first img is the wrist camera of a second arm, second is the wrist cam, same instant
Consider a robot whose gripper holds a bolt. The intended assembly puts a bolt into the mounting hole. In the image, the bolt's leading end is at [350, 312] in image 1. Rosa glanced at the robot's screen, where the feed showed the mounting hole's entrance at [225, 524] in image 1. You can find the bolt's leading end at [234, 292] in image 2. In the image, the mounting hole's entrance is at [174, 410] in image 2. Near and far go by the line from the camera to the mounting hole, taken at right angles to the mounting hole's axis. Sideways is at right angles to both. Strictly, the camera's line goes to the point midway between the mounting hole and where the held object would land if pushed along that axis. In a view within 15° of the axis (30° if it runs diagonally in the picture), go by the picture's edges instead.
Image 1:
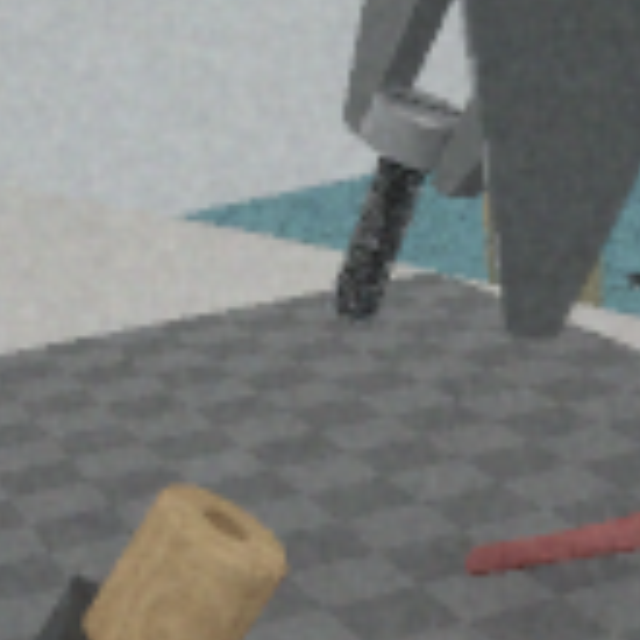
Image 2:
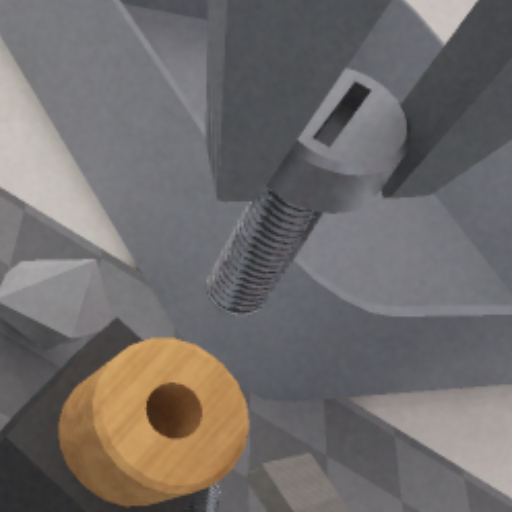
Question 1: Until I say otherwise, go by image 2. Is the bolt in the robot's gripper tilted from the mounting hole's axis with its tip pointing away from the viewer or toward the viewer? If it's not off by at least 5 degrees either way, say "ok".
toward
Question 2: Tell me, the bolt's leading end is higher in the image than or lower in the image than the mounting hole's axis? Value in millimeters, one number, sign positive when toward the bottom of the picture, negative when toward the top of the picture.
-8
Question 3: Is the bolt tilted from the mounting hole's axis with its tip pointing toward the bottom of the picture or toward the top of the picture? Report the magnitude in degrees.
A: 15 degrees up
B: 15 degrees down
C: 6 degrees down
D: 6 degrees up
B
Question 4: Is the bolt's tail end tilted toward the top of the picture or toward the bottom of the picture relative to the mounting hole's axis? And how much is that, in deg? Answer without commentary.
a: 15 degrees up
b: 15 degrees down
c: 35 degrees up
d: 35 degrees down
a
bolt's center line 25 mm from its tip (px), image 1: [421, 117]
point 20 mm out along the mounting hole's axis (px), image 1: [308, 392]
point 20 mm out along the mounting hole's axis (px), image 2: [231, 381]
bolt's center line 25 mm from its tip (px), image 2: [335, 126]
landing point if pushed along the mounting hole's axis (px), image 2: [141, 357]
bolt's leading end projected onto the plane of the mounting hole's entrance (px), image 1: [209, 537]
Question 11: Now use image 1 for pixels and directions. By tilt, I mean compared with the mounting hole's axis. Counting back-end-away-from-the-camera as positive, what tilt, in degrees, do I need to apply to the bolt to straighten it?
14 degrees
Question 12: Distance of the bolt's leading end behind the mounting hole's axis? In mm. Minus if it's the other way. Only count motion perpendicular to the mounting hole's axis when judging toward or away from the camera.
-7
